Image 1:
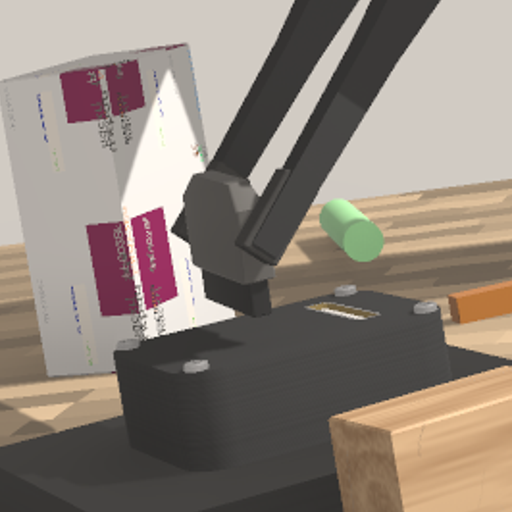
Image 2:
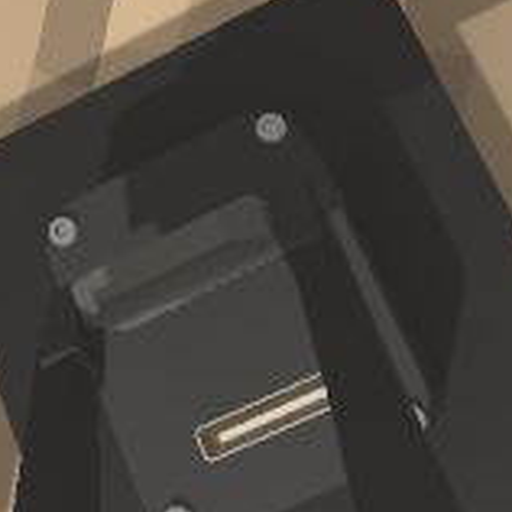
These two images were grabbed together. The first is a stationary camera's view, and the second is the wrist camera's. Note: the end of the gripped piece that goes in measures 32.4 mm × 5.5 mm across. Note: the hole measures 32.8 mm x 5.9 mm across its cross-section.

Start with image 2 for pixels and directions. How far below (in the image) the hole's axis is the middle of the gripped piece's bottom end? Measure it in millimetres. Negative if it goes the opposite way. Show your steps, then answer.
Leading end at [214, 274], hole at [279, 411]
Gap along the axis ≈ 7.6 mm
Pushed straight in, it lands at [223, 279]
Its miss has a component of 133.4 px toward the top of the picture
Scale that way ≈ 5.23 px/mm
Offset = 133.4 / 5.23 = 25.5 mm
=> -25.5

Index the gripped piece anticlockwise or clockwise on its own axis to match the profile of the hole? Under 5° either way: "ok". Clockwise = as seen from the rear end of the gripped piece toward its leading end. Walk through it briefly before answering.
Across its leading end, its midline runs from [209, 261] to [220, 287]
Matched to the hole, that would run from [209, 261] to [220, 287]
So it's rolled about 0°
=> ok

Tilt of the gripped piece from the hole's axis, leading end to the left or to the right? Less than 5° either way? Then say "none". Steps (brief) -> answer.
Leading end at [214, 274]
30 mm back along its center line: [162, 259]
If it were straight, that would be at [171, 254]
The difference has a component of 9.0 px to the left
At about 5.71 px/mm, that's 9.0 / 5.71 = 1.6 mm
Its rear end leans asin(1.6 / 30) = 3° that way, so its leading end points to the right
=> none

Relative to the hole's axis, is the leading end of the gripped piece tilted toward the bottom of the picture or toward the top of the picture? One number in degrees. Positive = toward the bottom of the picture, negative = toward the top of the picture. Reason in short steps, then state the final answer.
Leading end at [214, 274]
30 mm back along its center line: [162, 259]
If it were straight, that would be at [171, 254]
The difference has a component of 4.6 px toward the bottom of the picture
At about 5.91 px/mm, that's 4.6 / 5.91 = 0.8 mm
Its rear end leans asin(0.8 / 30) = 2° that way, so its leading end points toward the top of the picture
=> -2

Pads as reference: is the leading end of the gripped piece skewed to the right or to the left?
right
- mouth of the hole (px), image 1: [342, 310]
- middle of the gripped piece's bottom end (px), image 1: [238, 305]
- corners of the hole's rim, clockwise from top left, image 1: [306, 307], [326, 302], [379, 314], [358, 319]
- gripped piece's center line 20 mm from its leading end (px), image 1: [227, 228]
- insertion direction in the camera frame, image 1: [0.16, 0.98, 0.07]
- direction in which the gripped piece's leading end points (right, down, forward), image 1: [0.13, 0.98, 0.12]
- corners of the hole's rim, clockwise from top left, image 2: [196, 431], [351, 361], [364, 390], [208, 460]
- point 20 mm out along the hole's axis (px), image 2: [257, 410]
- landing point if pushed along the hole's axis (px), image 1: [243, 335]

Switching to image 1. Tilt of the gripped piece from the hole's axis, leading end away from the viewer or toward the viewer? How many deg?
3° away

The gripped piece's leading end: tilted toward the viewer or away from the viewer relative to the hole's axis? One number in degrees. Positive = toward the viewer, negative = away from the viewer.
-3

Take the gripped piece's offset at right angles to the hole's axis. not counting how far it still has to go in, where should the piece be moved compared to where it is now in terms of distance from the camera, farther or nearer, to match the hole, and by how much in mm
farther, 9.9 mm

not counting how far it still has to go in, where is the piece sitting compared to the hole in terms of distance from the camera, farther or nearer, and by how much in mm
nearer, 9.9 mm
